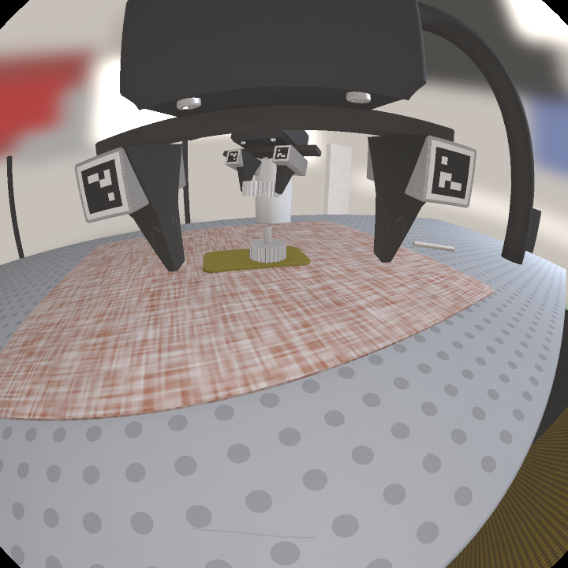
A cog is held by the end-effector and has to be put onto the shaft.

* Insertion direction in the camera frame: [-0.02, 0.90, 0.43]
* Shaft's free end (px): (267, 226)
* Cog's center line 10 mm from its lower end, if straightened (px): (260, 186)
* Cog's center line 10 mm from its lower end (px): (261, 186)
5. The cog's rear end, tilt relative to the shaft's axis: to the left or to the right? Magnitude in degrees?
2.5 deg right
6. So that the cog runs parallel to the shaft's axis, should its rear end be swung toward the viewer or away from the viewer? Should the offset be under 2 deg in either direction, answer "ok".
Toward
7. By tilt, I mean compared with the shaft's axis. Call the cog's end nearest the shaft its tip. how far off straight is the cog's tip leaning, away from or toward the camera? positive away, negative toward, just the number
-3.8°
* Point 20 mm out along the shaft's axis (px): (268, 206)
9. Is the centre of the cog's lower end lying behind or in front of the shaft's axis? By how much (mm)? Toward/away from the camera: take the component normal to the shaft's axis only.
Unclear from this view: somewhere between 3.0 mm in front and 19.0 mm behind. I'd look again from closer, or from another side.
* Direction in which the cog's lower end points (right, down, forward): [-0.06, 0.93, 0.37]
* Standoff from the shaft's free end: 28.8 mm
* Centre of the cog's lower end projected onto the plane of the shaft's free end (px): (260, 224)
